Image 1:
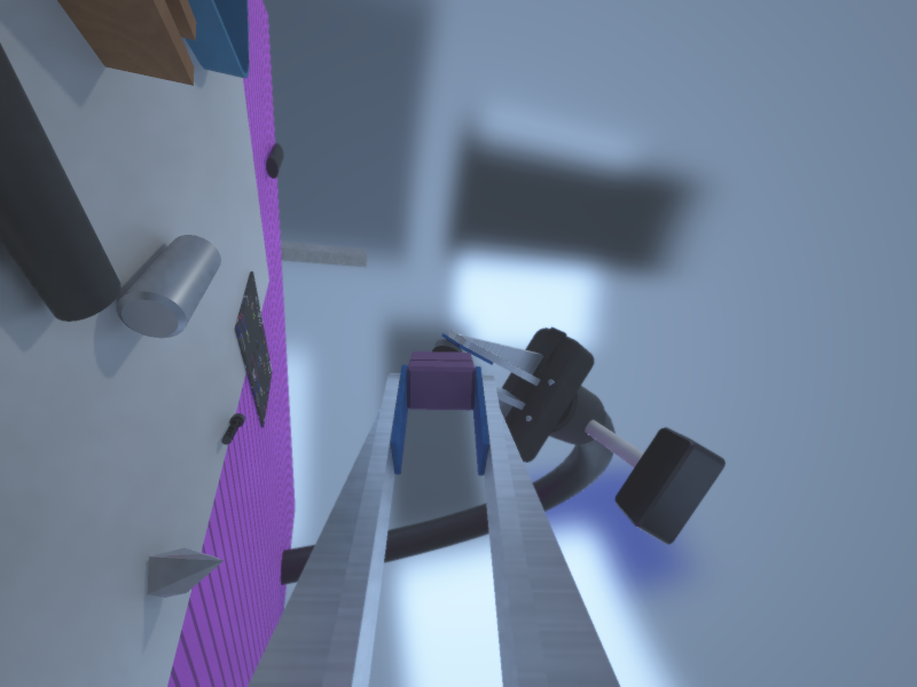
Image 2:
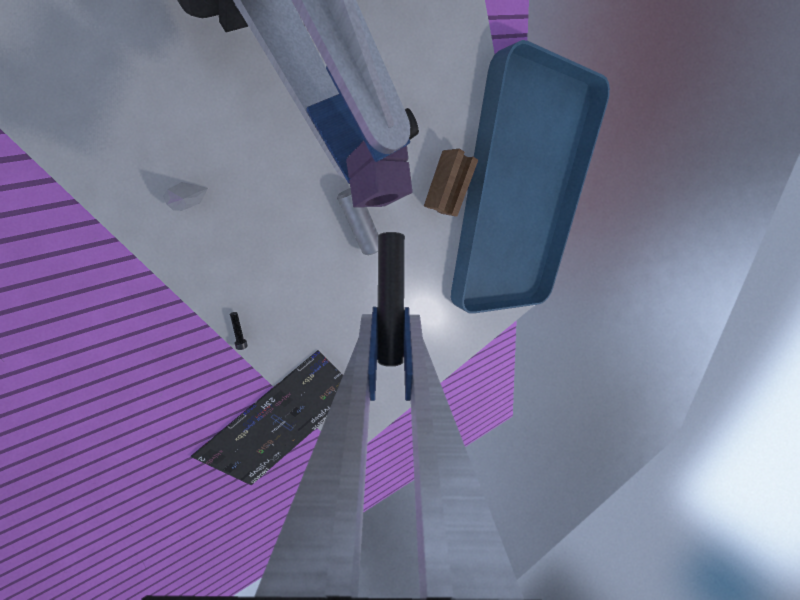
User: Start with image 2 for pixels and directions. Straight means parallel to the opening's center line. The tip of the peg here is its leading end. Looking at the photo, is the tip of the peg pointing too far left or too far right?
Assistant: It's pointing too far right.
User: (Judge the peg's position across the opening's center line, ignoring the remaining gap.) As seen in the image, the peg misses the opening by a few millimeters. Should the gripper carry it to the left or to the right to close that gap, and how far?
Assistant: To the left, 2.4 mm
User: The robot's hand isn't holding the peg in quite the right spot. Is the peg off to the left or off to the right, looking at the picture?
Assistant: It's off to the right.
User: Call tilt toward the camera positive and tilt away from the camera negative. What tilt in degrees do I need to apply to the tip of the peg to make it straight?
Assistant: +5°
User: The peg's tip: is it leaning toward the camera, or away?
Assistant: away
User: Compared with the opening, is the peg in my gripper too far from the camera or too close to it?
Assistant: It's too close to the camera.
